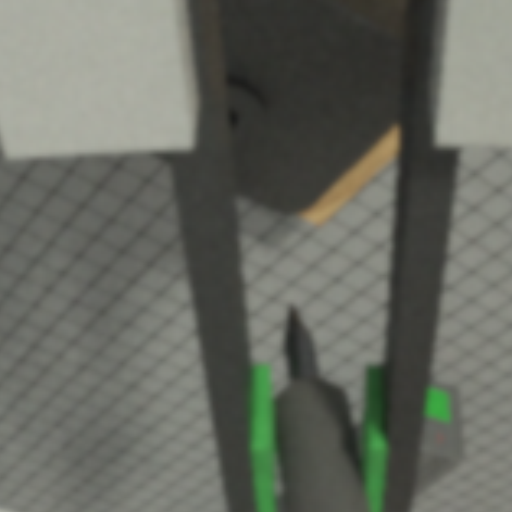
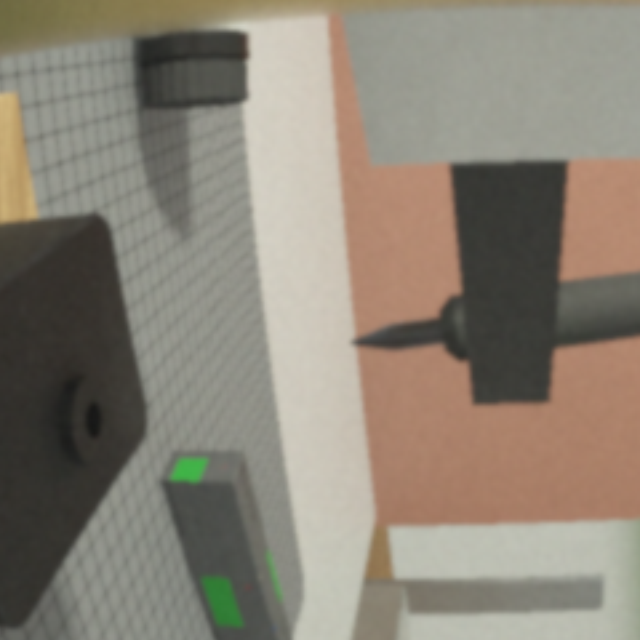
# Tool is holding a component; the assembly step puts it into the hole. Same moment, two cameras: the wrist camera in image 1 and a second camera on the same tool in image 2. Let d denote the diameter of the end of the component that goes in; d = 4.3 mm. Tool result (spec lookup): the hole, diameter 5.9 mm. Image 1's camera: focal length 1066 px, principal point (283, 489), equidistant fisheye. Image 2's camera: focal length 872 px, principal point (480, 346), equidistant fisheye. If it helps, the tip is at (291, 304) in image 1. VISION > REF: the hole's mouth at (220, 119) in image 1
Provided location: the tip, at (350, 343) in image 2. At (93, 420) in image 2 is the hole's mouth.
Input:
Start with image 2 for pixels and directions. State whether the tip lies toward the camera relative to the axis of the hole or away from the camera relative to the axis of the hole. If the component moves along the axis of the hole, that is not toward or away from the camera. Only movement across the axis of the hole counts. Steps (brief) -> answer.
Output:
Image 2: tip at (350, 343), hole at (93, 420)
Image 1: tip at (291, 304), hole at (220, 119)
Let g be the gap along the axis, d the offset away from image 2's camera, and s the offset downward in image 2
s ≈ -11.0 mm
In image 2 it looks 38.4 mm out along the axis: 0.89 g + 0.46 d + 0.02 s = 38.4
In image 1 it looks 11.4 mm across the axis (right is positive): 0.58 d - 0.82 s = 11.4
Solving: g = 41.3 mm, d = 4.1 mm
Final answer: Away

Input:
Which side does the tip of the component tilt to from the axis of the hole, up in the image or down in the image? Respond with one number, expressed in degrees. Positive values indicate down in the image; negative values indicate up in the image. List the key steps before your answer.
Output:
Tip at (350, 343)
30 mm back along its center line: (545, 316)
If it were straight, that would be at (549, 336)
The difference has a component of 21.3 px up in the image
At about 6.6 px/mm, that's 21.3 / 6.6 = 3.2 mm
Its rear end leans asin(3.2 / 30) = 6° that way, so its tip points down in the image
Final answer: 6

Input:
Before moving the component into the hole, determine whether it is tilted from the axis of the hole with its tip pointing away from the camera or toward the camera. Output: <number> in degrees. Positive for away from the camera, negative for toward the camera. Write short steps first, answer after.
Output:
If it were straight, the component would be seen about 80° from end-on
It's seen about 86° from end-on
Its rear end leans 86 - 80 = 6° away from the camera, so its tip points toward the camera
Final answer: -6

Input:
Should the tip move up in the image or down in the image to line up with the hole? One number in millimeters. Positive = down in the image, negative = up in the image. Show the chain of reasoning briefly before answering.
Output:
Tip at (350, 343), hole at (93, 420)
Gap along the axis ≈ 41.3 mm
Pushed straight in, it lands at (103, 351)
Its miss has a component of 68.8 px up in the image
Scale that way ≈ 6.27 px/mm
Offset = 68.8 / 6.27 = 11.0 mm
Final answer: 11.0
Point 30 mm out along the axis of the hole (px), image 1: (211, 252)
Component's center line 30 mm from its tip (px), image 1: (326, 498)
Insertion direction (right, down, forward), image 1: [0.01, -0.87, 0.50]
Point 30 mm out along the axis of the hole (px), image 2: (273, 418)
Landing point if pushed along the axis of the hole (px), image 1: (292, 110)

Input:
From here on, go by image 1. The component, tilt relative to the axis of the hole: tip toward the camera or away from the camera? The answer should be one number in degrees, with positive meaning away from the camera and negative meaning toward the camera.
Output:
-2
